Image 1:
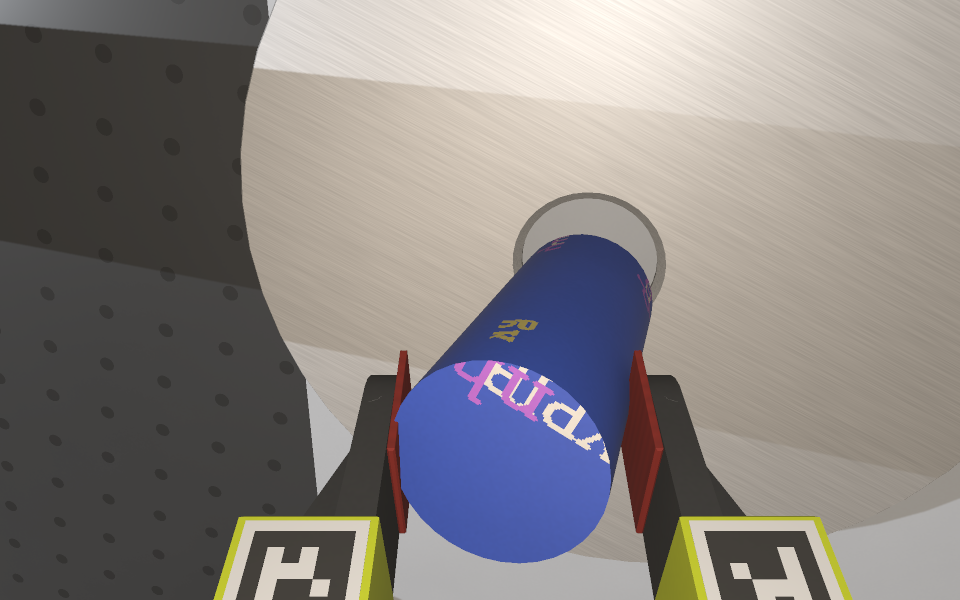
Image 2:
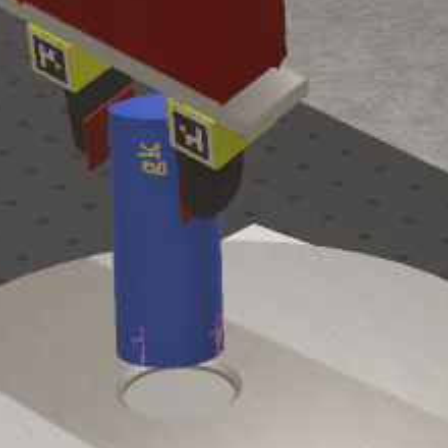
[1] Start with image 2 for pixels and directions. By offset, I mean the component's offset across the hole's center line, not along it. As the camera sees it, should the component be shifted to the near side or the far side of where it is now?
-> the far side
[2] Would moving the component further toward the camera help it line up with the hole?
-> No
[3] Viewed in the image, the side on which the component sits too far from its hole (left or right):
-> Left
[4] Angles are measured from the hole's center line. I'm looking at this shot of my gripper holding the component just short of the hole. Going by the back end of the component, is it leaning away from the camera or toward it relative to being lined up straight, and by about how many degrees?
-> Away from the camera, 9°
